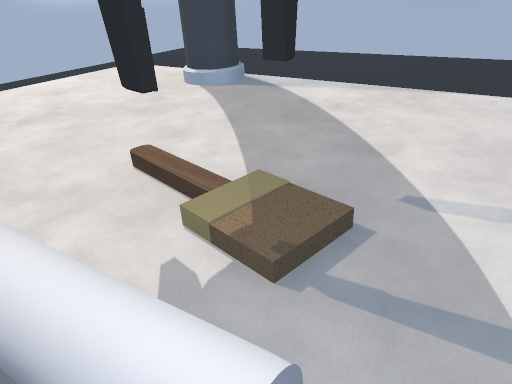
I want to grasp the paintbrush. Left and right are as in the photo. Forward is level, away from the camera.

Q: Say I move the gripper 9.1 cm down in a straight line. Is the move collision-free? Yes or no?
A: No
